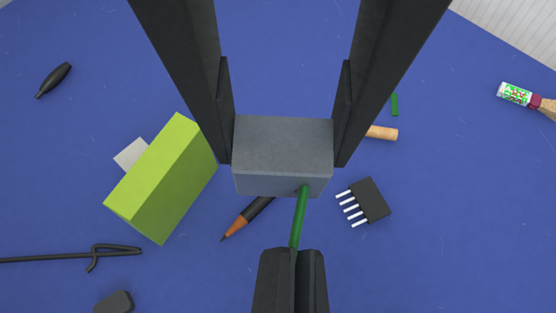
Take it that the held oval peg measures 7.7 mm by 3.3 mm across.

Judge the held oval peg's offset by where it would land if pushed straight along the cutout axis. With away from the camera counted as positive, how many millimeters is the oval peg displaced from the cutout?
-7.0 mm
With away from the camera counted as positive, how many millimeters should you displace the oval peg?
7.0 mm
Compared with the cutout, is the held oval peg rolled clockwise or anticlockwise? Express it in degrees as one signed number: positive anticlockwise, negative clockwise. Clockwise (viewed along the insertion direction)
+0.4
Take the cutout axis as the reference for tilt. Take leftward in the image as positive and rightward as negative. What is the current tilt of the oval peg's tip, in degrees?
-10.0°
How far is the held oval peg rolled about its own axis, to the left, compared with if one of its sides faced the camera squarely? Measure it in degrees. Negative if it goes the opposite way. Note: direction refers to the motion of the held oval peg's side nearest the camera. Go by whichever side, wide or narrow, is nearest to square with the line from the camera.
-2.8
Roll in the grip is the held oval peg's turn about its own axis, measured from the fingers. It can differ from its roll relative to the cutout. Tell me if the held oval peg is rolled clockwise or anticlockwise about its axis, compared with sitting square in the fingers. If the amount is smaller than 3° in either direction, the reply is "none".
anticlockwise
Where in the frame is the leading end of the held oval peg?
(304, 187)
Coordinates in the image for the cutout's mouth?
(300, 191)
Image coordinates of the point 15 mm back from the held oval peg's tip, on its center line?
(295, 235)
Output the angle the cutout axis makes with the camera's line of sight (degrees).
76.9°
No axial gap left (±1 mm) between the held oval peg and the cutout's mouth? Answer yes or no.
yes
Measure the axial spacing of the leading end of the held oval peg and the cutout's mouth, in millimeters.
0.5 mm
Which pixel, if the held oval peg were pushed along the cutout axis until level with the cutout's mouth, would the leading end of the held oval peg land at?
(304, 186)
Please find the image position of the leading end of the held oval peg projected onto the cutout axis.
(300, 192)
